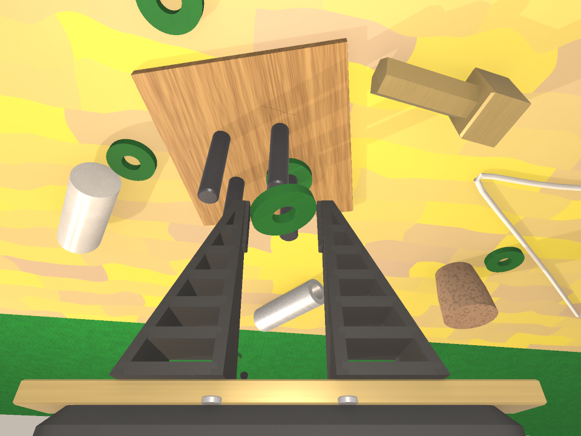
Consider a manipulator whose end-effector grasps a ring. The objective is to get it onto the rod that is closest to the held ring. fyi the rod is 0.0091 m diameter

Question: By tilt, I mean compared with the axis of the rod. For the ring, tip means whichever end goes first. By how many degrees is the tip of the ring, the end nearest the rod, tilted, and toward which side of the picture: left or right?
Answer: 16° to the left
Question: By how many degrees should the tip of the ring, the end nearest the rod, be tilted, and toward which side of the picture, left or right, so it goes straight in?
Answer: 16° to the right
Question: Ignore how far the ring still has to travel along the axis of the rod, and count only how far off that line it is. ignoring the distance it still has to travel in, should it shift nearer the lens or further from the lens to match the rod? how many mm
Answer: further from the lens, 2.5 mm
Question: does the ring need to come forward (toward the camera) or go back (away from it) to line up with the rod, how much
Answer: back, 2.5 mm
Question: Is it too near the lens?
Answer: Yes
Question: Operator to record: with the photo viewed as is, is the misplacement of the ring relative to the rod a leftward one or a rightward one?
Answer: Rightward
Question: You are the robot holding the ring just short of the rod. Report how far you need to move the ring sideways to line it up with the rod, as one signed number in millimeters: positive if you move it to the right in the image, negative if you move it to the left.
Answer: -1.9 mm
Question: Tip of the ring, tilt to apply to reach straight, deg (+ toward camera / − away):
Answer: -5°
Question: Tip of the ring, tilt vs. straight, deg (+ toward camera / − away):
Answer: 5°
